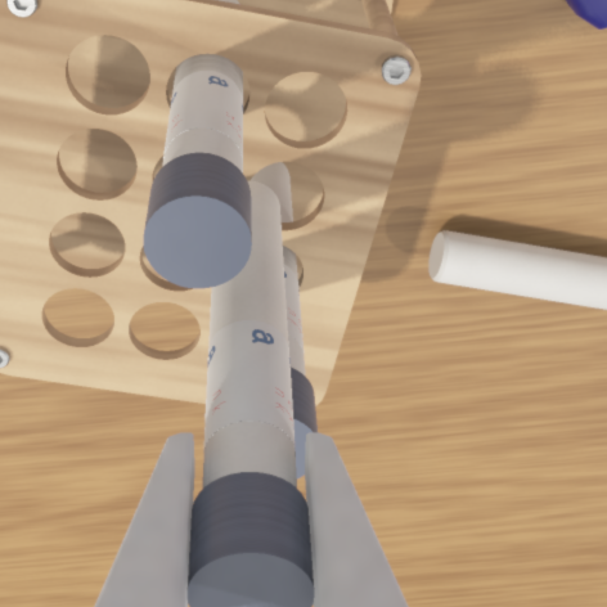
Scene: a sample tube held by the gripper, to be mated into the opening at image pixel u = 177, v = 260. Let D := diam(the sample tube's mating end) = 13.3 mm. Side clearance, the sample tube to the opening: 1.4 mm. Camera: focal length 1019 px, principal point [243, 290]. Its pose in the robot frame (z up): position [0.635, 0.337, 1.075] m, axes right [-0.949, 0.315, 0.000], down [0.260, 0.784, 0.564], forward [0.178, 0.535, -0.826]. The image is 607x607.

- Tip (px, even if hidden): [247, 207]
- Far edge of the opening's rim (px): [176, 291]
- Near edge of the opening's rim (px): [178, 227]
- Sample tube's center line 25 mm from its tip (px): [248, 274]
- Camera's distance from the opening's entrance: 21.6 cm
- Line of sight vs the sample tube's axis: 30°
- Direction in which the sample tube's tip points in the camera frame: [0.00, -0.56, 0.83]

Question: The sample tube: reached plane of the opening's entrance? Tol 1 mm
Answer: Yes
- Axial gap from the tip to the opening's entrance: 0.2 mm
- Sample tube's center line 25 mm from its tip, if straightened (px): [248, 274]
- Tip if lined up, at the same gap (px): [177, 260]
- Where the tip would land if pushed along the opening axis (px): [247, 206]

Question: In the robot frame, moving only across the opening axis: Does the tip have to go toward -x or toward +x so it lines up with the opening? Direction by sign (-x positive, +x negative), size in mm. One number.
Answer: -18.1

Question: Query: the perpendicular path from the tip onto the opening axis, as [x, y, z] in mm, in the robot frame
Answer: [18.1, 7.6, 0.0]

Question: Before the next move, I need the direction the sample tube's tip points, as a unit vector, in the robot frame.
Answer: [0.00, 0.00, -1.00]

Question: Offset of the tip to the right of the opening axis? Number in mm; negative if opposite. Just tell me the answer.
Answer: 14.0

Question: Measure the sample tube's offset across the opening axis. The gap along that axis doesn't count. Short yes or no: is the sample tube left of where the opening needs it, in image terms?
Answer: No

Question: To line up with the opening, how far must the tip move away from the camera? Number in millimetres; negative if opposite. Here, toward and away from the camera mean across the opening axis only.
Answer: 13.7
